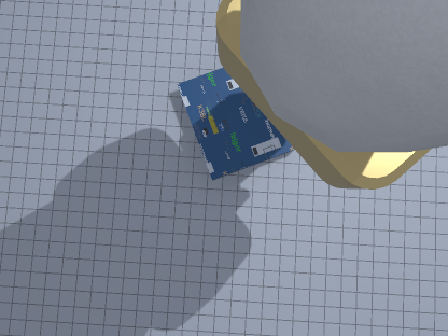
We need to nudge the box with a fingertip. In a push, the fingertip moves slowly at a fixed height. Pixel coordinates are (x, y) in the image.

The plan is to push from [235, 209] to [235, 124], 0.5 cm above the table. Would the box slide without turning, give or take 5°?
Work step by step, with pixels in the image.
In the image, it goes mostly up.
The center of mass is at [236, 117].
The push's line passes through the center of mass.
Pushing up, through the center of mass, slides it with almost no turn.
Answer: Yes.
